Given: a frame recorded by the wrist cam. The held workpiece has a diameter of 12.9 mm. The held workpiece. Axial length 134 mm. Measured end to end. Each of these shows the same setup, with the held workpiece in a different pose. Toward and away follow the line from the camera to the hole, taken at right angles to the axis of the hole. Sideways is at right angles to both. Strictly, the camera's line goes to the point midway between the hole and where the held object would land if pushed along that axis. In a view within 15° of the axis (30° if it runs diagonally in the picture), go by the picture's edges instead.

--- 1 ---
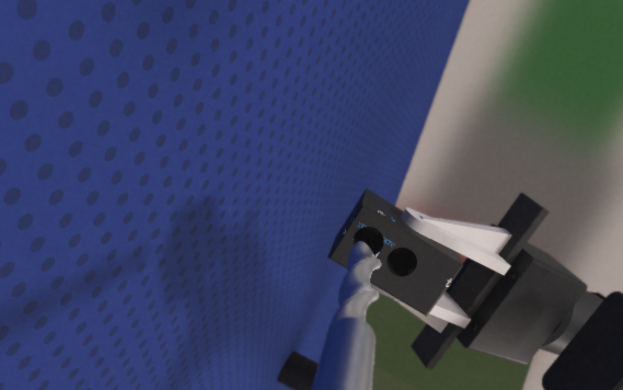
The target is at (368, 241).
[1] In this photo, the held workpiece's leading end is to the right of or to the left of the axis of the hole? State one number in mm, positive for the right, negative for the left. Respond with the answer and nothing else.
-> 0.0
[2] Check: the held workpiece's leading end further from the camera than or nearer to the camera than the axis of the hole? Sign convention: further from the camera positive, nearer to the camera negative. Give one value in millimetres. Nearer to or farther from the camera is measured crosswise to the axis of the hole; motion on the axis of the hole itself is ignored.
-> 0.0

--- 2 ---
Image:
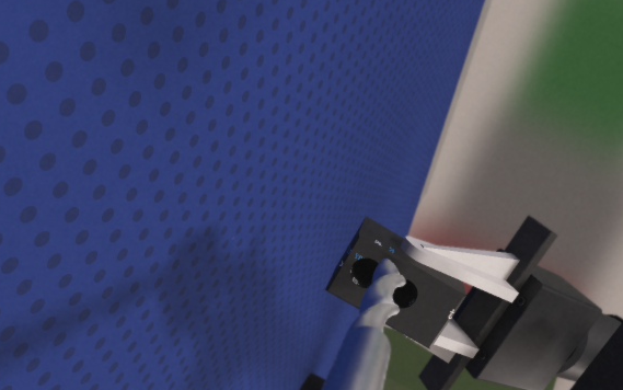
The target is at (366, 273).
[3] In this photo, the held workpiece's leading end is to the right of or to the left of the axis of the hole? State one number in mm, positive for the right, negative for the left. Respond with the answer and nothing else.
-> 9.9
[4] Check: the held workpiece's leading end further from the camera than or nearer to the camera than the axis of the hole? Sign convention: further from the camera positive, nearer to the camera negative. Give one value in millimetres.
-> -4.9

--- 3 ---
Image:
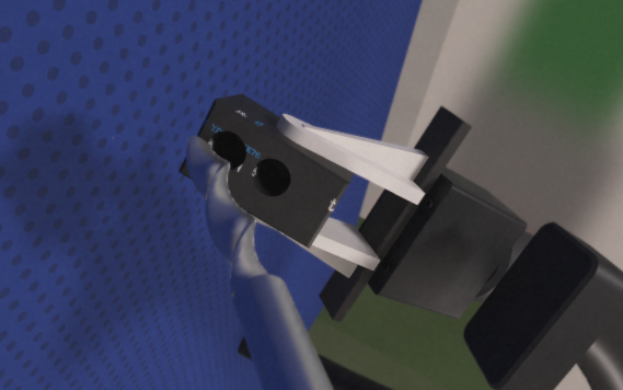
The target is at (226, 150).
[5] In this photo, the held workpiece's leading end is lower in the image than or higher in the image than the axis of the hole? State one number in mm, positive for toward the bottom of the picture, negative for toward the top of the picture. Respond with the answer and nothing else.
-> -3.2
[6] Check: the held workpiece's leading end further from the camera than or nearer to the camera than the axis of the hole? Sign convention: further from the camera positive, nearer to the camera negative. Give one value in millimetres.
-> 6.1
